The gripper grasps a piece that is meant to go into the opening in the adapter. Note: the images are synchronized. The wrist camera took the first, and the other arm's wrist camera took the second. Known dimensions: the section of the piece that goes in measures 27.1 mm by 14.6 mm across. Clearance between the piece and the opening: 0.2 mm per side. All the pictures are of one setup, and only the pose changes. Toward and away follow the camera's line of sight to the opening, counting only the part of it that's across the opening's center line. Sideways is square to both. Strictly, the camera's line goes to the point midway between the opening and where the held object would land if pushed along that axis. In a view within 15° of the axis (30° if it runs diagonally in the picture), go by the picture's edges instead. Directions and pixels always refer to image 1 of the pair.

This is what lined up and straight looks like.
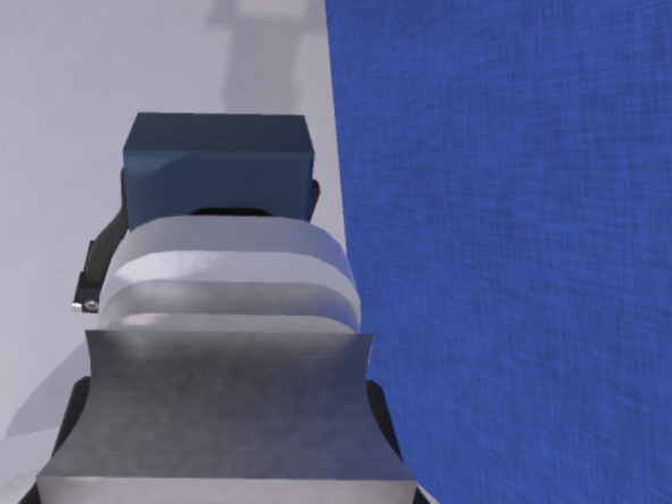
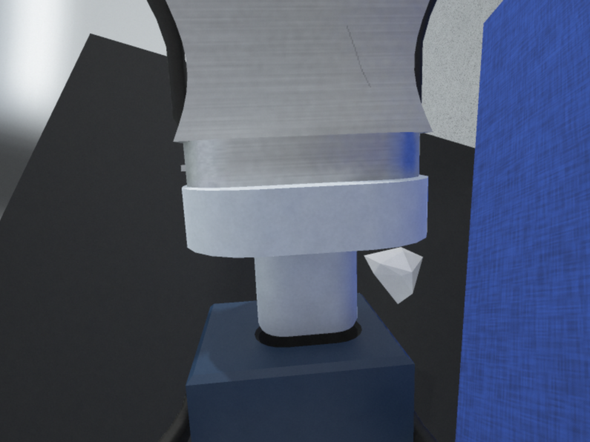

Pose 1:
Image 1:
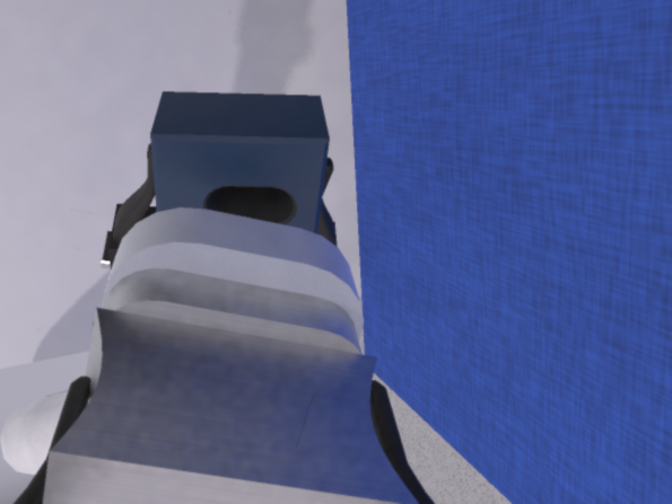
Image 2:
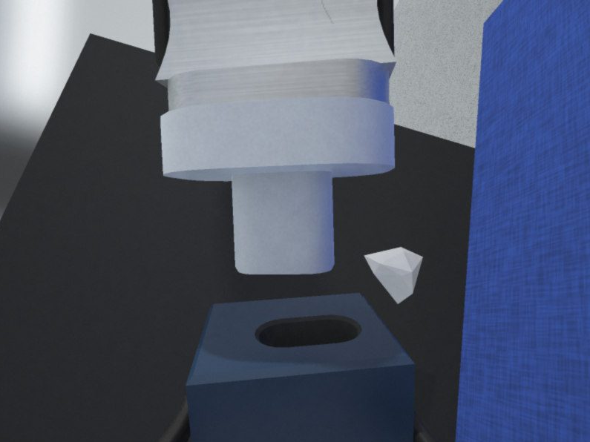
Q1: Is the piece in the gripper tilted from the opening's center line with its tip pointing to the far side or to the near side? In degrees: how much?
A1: 7° to the far side
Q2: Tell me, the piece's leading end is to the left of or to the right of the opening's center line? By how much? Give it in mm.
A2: 5.5 mm left
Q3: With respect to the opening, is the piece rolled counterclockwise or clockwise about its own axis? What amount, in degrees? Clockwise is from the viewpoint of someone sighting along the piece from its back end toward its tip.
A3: 12° clockwise
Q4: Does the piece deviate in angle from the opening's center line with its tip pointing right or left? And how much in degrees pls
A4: 1° left
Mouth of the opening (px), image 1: [249, 207]

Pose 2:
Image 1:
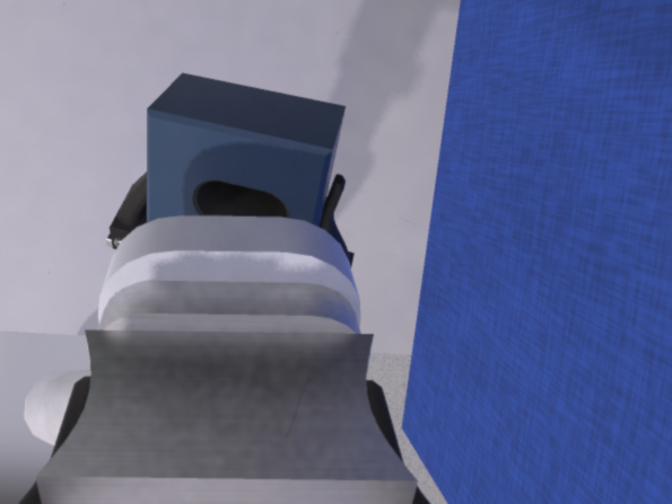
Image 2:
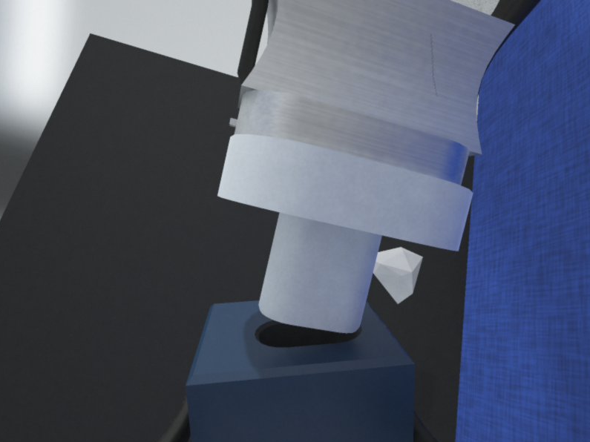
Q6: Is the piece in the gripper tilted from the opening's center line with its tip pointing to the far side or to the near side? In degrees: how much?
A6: 10° to the far side
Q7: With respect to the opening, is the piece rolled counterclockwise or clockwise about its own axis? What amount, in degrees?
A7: 5° counterclockwise
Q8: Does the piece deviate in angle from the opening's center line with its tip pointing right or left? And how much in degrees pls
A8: 14° left
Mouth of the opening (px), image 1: [240, 209]
